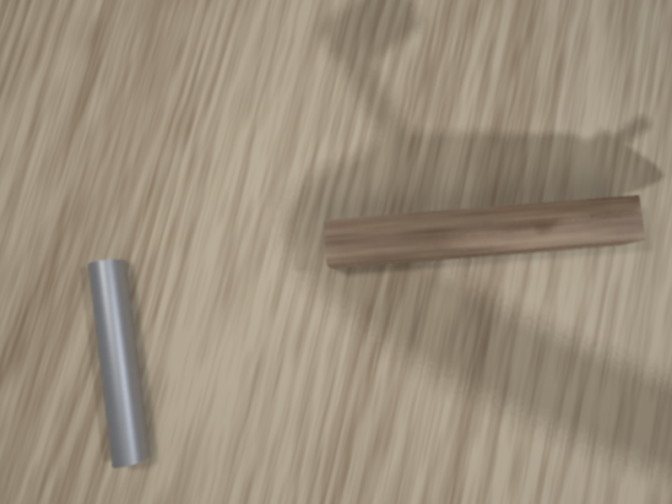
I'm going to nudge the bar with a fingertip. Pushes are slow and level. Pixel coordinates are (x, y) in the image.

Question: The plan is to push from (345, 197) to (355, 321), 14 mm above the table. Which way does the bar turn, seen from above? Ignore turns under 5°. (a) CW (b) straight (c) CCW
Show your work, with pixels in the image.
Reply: In the image, it goes mostly down.
The center of mass is at (479, 233).
The push's line passes left of the center of mass.
Pushing down, left of the center of mass, turns it counterclockwise.
Answer: c
